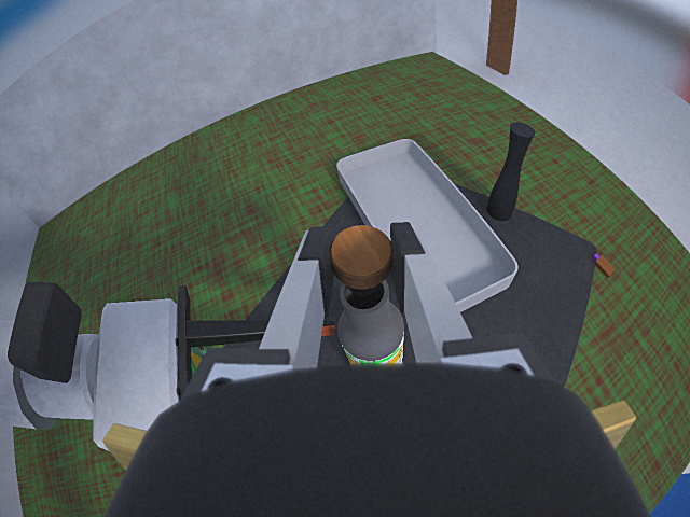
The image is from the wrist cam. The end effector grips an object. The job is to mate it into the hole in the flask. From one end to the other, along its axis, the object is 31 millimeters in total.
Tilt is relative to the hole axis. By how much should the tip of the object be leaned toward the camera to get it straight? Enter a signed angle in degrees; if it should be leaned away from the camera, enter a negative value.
3°

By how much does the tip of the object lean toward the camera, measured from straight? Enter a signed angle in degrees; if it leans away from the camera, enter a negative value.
-3°

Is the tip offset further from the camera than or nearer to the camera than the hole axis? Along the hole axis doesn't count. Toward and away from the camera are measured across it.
Further

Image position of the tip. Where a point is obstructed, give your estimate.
(362, 282)

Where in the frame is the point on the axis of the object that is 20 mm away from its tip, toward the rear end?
(361, 262)

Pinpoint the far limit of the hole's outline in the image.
(360, 274)

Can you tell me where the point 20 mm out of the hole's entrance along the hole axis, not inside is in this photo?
(360, 270)

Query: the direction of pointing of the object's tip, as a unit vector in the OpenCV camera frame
[0.06, 0.51, 0.86]

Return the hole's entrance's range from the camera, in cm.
16.7 cm

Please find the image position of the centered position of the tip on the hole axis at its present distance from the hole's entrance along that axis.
(363, 290)

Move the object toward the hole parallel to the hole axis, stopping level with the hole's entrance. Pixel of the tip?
(362, 283)
